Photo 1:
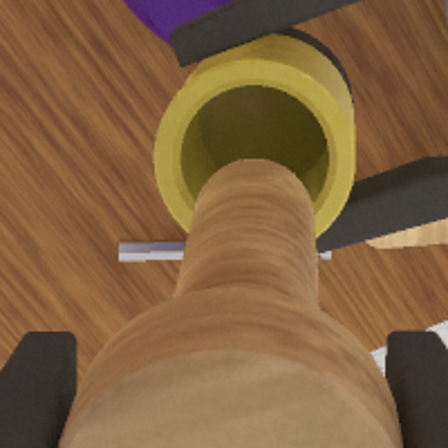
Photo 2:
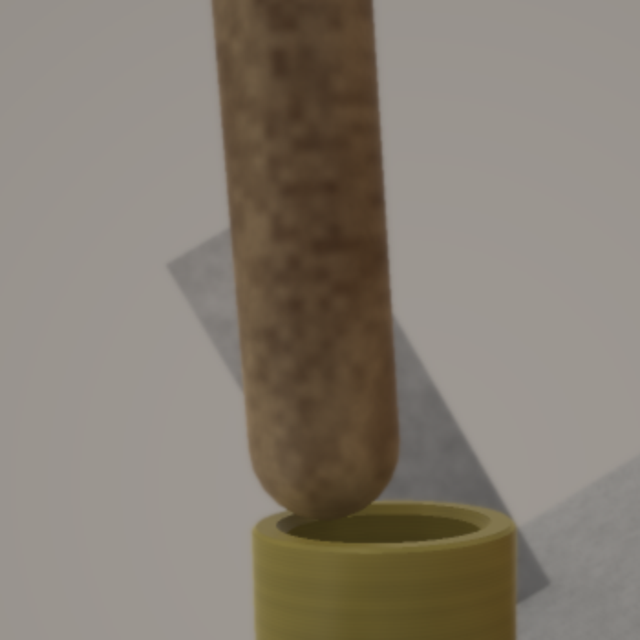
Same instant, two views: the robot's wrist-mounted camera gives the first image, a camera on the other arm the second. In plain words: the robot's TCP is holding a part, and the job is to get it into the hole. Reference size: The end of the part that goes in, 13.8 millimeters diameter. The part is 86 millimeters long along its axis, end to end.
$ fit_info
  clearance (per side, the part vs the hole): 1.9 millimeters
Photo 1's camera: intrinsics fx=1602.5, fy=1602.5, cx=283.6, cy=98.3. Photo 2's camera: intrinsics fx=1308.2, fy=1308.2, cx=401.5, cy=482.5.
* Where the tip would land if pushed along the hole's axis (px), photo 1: [255, 203]
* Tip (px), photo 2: [329, 517]

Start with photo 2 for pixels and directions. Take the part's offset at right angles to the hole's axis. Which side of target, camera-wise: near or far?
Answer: Far.
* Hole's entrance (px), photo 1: [254, 160]
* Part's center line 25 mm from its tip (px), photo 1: [250, 264]
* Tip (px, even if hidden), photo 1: [255, 204]

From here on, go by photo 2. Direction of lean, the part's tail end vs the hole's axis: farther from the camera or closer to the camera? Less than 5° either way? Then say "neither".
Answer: neither
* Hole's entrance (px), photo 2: [383, 521]
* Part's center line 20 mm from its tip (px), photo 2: [313, 297]
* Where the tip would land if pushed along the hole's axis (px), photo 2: [329, 519]
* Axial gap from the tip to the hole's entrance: 0.2 mm

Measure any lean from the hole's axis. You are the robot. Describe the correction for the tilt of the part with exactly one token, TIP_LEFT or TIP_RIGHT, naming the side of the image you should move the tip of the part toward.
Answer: TIP_LEFT
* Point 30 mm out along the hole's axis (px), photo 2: [377, 183]
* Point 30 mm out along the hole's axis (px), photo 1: [237, 216]

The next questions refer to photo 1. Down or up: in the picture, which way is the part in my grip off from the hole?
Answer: down

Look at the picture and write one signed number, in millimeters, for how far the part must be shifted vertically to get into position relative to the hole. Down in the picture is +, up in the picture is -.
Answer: -5.2 mm

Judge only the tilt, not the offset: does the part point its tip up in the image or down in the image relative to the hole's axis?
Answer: Up

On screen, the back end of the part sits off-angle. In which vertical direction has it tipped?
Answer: Down
